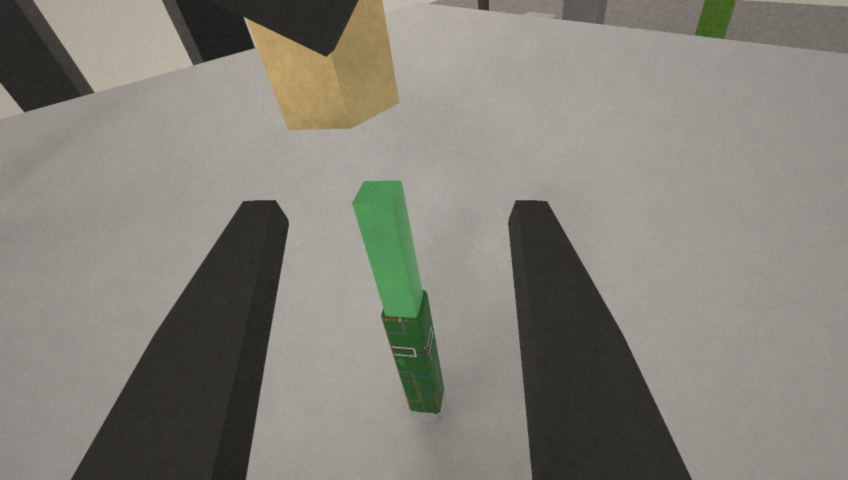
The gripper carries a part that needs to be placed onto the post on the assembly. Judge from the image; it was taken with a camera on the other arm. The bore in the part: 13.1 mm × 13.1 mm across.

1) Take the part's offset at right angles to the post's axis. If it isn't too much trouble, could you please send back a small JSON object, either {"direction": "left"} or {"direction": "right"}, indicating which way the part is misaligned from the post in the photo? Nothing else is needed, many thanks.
{"direction": "left"}

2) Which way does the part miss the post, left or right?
left

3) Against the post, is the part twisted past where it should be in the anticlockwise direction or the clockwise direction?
clockwise

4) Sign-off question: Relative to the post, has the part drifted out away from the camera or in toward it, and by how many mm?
In toward the camera, 5.9 mm
